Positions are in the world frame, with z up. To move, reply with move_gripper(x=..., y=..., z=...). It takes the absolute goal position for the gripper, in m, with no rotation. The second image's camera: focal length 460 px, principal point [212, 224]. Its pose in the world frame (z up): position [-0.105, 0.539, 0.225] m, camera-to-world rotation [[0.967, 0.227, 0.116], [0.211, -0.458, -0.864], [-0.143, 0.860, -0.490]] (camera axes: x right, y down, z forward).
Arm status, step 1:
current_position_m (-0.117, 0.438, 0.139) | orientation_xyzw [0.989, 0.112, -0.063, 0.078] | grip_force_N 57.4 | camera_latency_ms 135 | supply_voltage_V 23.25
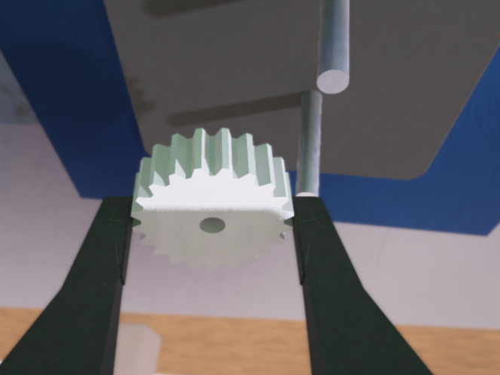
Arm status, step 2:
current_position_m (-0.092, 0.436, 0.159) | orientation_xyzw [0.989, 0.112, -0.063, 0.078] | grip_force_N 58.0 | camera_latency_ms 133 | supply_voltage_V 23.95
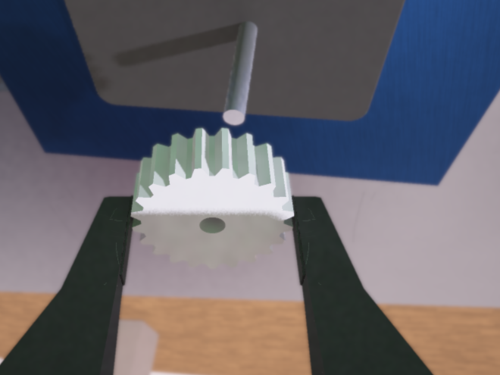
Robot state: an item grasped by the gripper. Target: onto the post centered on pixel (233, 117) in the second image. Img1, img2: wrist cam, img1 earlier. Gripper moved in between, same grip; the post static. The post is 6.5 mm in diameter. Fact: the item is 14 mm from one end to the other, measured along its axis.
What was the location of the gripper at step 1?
(-0.117, 0.438, 0.139)
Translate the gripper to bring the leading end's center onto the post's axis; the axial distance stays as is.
move_gripper(x=-0.089, y=0.436, z=0.159)
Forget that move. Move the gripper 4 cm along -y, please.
move_gripper(x=-0.092, y=0.396, z=0.159)
